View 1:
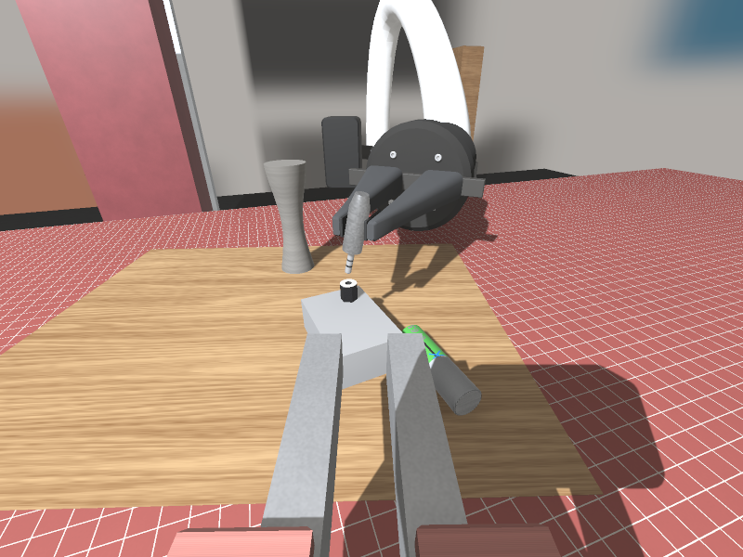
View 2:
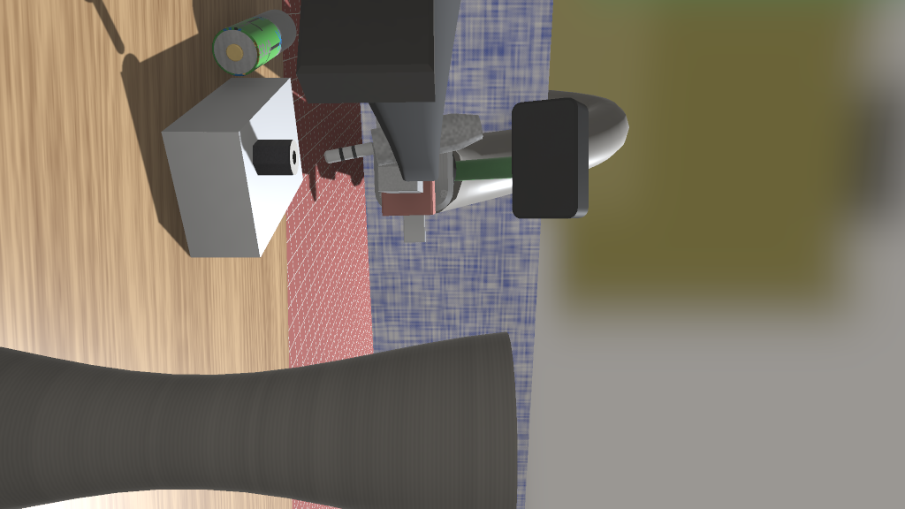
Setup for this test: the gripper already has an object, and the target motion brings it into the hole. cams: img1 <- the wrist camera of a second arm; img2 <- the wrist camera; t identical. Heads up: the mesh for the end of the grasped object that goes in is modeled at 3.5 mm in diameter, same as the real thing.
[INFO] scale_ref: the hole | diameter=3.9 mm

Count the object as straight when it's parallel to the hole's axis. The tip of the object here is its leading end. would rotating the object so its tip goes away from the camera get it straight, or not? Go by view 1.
no

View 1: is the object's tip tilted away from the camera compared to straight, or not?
yes

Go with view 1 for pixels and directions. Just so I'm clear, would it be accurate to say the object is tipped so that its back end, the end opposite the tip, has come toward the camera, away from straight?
Yes

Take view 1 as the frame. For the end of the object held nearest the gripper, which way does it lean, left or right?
right

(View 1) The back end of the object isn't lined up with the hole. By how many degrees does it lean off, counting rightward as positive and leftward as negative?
+11°

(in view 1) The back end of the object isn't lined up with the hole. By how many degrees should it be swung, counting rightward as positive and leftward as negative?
-11°

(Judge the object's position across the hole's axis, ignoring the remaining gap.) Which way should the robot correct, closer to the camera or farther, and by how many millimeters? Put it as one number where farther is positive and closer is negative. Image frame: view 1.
+2.7 mm

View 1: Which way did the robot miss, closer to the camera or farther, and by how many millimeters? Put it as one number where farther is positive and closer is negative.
-2.7 mm

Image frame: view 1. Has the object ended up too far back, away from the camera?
No
